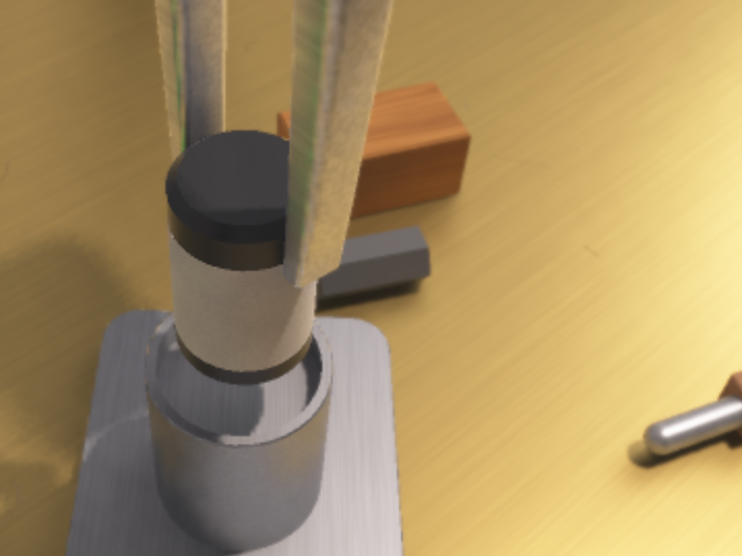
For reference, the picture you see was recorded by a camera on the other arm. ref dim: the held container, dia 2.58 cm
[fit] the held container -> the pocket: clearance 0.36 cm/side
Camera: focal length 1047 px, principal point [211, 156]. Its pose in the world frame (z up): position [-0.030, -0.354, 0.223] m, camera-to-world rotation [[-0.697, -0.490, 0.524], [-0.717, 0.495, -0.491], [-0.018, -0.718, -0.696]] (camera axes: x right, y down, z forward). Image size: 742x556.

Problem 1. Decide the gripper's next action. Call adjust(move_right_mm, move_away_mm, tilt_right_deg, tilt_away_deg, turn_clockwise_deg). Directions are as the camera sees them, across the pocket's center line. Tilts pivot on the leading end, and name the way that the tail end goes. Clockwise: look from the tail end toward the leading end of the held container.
adjust(-1.0, 1.8, 0, 0, 0)
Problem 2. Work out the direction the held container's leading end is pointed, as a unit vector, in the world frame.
[0.00, 0.00, -1.00]
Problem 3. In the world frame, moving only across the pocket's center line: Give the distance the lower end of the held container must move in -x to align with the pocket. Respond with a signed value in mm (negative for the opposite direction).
-1.9
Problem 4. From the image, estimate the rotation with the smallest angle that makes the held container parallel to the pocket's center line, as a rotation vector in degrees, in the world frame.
[0, 0, 0]
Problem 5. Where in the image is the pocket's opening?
[238, 362]
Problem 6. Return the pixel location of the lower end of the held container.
[243, 333]
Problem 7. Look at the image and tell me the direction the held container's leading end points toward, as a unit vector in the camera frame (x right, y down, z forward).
[0.02, 0.72, 0.70]
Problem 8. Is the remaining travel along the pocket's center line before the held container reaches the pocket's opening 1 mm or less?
No
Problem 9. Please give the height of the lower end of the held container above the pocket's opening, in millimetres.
12.0 mm
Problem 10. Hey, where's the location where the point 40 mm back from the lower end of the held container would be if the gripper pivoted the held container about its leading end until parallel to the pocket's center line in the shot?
[244, 185]
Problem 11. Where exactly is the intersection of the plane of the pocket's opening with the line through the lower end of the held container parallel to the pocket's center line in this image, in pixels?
[243, 369]
